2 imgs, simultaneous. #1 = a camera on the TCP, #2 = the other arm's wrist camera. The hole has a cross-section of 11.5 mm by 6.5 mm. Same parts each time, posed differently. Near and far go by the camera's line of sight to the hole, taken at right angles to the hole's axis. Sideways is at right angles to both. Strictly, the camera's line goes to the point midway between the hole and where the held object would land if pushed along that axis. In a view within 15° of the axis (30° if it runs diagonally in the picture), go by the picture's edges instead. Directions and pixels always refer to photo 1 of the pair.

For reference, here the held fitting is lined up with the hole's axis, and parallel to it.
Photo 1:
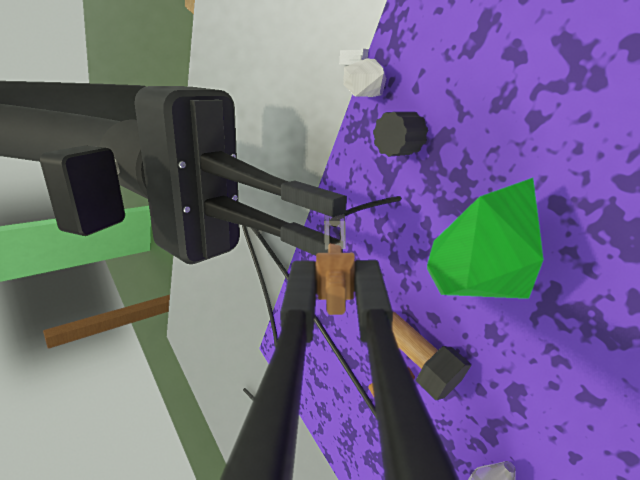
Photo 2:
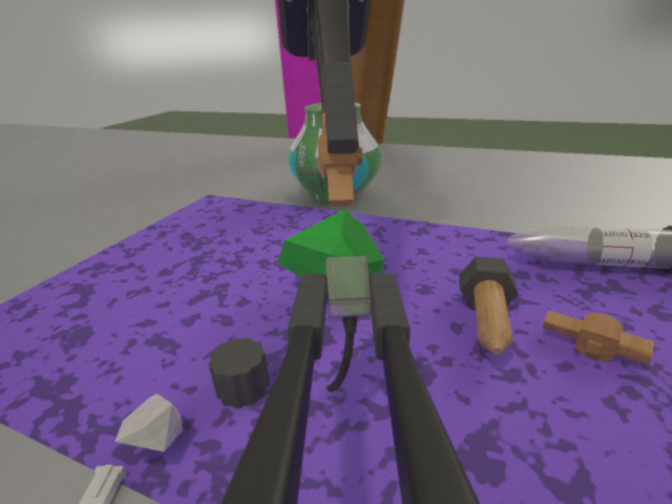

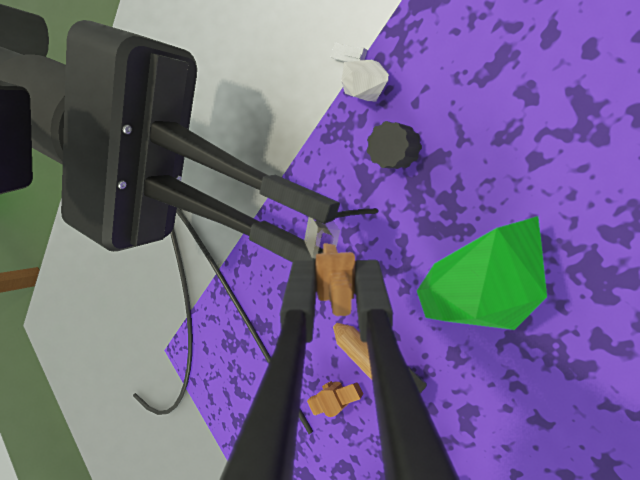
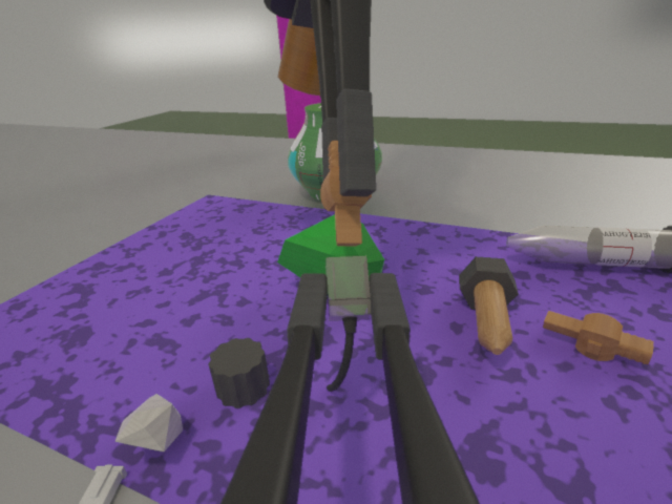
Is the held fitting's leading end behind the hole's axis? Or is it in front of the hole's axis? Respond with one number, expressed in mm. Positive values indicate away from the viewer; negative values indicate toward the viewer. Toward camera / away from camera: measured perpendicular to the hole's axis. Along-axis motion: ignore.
1.6

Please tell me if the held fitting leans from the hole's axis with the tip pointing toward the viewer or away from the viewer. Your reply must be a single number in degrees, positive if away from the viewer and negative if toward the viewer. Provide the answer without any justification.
4

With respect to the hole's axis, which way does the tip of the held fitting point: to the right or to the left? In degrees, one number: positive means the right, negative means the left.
6
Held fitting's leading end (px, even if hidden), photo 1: (329,253)
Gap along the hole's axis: 7.6 mm

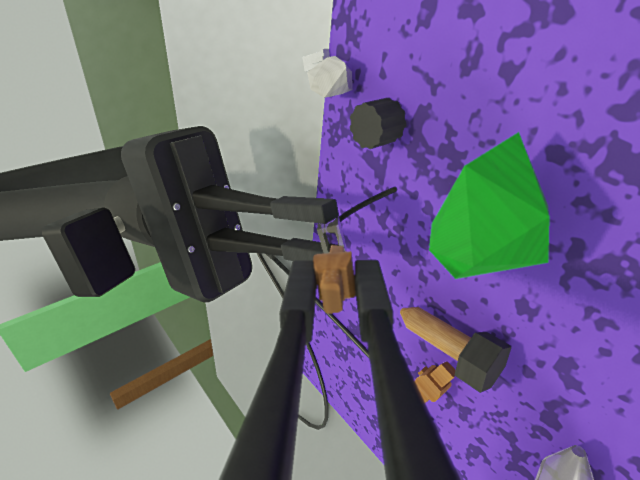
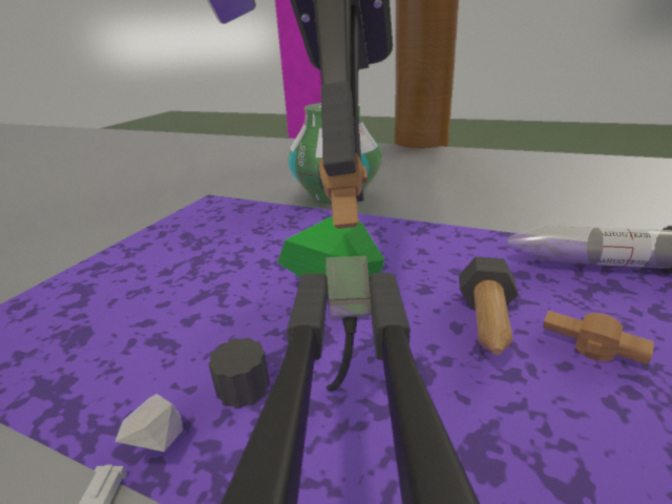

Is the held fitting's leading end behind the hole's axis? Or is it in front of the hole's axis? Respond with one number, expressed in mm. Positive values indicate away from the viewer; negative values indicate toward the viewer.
1.0

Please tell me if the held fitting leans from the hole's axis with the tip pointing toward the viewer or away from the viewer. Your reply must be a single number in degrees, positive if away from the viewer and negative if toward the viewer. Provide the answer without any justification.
0

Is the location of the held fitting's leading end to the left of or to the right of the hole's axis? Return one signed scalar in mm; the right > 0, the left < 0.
3.6

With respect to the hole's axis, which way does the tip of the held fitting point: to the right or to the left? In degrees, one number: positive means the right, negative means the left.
4
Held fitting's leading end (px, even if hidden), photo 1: (338,255)
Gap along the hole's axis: 17.6 mm

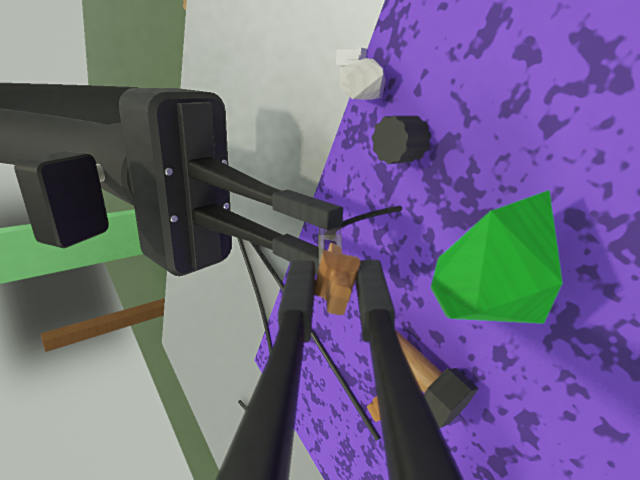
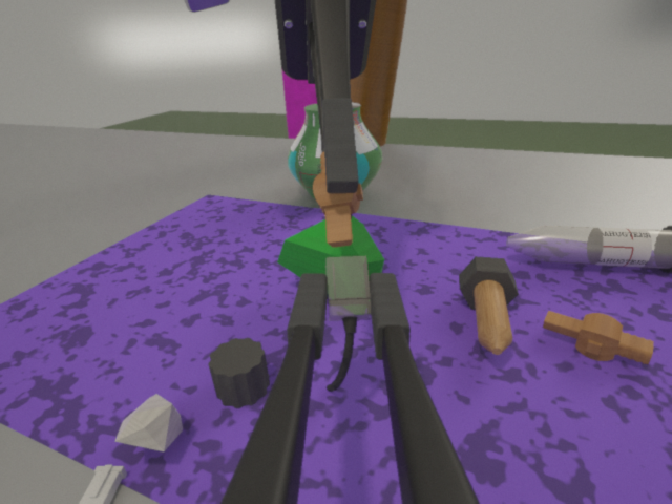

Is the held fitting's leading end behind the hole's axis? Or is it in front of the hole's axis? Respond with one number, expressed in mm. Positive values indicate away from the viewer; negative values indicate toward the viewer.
-1.4

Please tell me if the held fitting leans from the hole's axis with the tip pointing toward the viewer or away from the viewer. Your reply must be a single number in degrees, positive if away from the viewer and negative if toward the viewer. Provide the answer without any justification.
0

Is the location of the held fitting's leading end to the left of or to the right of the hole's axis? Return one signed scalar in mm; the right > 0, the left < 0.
1.8

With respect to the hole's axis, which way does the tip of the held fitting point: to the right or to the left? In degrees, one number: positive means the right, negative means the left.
-2
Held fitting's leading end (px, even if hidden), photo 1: (333,254)
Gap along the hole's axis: 8.7 mm
